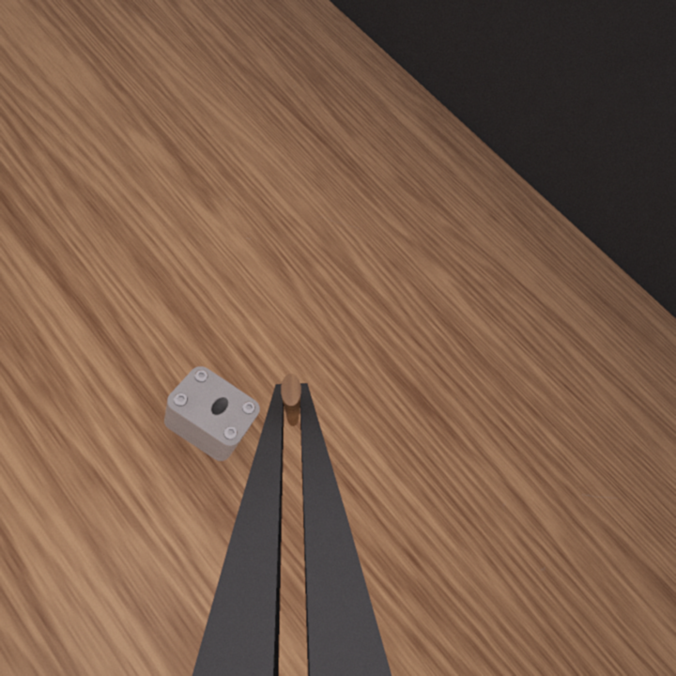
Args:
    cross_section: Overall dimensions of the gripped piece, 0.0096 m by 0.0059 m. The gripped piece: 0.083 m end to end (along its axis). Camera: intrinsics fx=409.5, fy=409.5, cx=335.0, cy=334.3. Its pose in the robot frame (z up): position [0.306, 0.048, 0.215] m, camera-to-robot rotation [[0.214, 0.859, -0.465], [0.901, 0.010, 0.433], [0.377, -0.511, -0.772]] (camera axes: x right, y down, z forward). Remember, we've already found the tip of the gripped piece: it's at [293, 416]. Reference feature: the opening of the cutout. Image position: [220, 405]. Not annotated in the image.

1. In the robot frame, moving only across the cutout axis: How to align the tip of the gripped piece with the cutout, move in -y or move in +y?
-y

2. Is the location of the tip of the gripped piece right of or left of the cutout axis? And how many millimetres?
right, 34.6 mm

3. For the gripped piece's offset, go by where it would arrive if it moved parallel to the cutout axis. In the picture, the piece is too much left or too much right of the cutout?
Too much right

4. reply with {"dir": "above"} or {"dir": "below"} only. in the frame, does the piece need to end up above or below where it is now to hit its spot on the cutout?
{"dir": "above"}

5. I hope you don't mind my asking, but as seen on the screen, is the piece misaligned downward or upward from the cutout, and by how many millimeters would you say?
Downward, 2.2 mm

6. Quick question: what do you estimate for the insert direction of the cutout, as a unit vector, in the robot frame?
[0.00, 0.00, -1.00]

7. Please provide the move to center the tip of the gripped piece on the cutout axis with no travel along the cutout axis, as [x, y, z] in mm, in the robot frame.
[-10.2, -33.2, 0.0]

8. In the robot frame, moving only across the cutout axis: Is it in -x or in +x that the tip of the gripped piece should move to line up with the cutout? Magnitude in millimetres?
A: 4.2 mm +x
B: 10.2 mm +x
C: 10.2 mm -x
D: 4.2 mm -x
C

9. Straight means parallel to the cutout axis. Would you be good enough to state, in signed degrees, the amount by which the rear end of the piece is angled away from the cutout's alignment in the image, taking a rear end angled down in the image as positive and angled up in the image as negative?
+17°

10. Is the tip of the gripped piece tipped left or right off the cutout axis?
right

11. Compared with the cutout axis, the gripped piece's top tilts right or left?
left

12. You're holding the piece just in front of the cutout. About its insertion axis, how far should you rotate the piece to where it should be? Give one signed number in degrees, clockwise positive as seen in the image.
+33°

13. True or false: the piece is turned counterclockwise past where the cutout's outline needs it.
True

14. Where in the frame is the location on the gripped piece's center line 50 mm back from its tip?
[292, 403]

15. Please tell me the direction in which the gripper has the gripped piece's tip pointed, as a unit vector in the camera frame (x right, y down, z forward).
[-0.09, 0.29, 0.95]

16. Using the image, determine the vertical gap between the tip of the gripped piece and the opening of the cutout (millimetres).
5.5 mm

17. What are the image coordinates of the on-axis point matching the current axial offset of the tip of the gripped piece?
[222, 401]

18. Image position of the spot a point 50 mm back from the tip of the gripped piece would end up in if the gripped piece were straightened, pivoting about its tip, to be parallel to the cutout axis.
[330, 371]

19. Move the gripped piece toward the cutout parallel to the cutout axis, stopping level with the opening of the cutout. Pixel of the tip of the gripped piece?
[289, 420]
